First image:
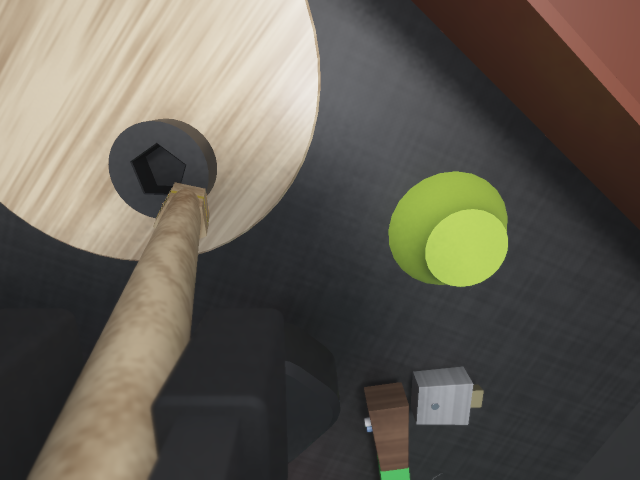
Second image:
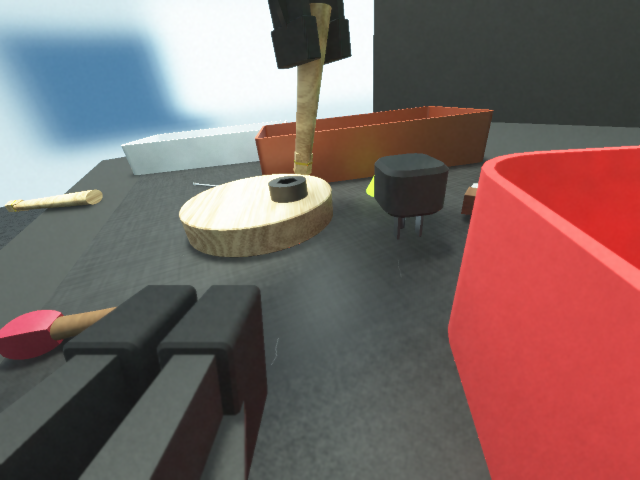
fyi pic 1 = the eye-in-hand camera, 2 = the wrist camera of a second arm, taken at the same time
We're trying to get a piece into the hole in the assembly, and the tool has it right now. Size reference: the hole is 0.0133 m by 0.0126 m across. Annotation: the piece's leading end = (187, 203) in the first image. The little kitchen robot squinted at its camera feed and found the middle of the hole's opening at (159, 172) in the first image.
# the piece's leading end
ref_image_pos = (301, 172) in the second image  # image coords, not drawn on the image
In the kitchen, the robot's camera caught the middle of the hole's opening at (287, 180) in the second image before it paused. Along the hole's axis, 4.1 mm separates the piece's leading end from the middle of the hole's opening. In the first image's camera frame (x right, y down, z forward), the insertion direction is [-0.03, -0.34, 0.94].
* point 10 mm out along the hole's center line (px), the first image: (143, 180)
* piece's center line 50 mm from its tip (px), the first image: (149, 336)
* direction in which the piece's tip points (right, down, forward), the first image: [-0.18, -0.46, 0.87]
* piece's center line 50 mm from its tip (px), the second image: (308, 83)
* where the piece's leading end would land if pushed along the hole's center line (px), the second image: (302, 179)
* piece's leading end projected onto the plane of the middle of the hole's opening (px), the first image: (191, 199)

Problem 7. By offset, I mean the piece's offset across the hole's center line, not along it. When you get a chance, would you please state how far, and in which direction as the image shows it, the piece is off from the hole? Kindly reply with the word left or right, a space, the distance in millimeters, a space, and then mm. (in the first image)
right 7.5 mm

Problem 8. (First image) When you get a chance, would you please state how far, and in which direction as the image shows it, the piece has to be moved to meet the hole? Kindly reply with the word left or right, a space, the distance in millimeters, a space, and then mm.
left 7.5 mm

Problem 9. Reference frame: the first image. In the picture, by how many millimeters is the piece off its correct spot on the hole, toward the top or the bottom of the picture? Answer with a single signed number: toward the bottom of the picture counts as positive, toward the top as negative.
+7.1 mm

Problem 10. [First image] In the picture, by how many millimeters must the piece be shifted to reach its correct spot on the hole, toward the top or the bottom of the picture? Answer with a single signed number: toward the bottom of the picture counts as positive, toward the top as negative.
-7.1 mm

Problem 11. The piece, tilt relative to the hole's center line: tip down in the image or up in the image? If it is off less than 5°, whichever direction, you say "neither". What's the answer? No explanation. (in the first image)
up

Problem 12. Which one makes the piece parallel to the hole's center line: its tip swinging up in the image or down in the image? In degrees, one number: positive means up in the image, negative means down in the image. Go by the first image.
-7.7

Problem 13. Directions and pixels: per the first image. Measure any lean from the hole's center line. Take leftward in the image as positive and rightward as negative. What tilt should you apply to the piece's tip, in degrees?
-8.7°

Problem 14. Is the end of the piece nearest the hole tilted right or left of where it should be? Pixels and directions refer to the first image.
left

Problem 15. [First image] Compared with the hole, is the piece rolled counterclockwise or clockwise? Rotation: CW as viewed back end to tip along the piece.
counterclockwise

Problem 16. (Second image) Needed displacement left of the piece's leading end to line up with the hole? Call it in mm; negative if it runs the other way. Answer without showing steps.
10.3

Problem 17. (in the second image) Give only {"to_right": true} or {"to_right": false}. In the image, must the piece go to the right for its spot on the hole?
{"to_right": false}
